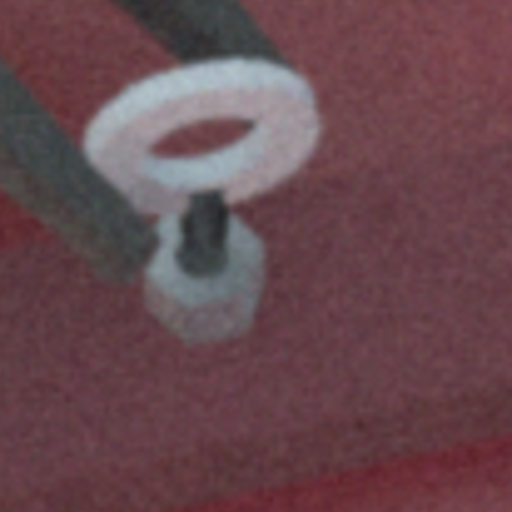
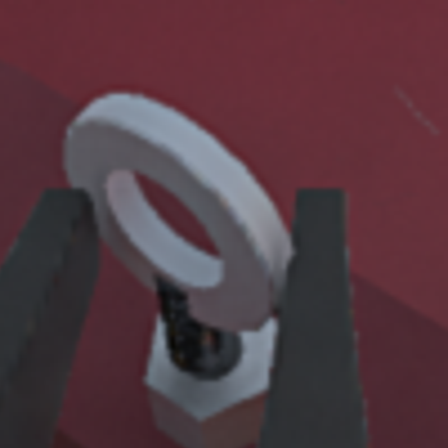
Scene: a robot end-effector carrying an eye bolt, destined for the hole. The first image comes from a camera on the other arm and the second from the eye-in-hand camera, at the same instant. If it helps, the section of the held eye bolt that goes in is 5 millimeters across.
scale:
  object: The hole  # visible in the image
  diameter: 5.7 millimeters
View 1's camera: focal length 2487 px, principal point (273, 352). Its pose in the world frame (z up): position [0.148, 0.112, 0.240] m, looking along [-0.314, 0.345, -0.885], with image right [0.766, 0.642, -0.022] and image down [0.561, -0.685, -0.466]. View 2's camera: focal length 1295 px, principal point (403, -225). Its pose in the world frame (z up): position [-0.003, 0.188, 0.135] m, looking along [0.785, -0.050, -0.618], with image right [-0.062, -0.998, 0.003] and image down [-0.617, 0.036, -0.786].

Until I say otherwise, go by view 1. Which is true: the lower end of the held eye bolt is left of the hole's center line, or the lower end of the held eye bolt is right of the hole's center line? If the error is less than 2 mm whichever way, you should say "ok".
ok
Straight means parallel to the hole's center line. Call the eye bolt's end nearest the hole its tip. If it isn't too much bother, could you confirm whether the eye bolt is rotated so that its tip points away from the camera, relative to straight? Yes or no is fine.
Yes
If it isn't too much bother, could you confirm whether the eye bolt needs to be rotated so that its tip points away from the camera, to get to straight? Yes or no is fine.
No
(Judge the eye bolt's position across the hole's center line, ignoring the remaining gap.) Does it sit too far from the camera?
Yes.
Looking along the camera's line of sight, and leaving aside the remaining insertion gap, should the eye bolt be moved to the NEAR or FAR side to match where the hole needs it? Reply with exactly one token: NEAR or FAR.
NEAR
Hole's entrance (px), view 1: (201, 255)
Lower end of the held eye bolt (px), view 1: (204, 234)
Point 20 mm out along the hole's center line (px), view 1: (191, 149)
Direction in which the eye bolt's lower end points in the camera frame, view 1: [-0.01, 0.43, 0.90]
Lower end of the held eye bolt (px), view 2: (195, 348)
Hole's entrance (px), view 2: (212, 350)
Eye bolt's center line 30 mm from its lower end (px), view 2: (162, 126)
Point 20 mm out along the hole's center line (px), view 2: (190, 224)
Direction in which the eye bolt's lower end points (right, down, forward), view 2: [-0.01, 0.82, 0.57]
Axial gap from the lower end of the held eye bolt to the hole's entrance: 1.8 mm
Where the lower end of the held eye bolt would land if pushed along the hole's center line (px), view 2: (197, 358)
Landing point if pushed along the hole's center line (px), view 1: (205, 242)
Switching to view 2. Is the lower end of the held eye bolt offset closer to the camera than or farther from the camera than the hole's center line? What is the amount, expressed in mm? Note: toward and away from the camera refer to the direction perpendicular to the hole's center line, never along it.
Closer, 0.4 mm
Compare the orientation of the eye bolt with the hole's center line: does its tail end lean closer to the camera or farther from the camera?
Farther
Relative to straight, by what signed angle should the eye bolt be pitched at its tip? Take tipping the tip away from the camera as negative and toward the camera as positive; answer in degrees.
-3°
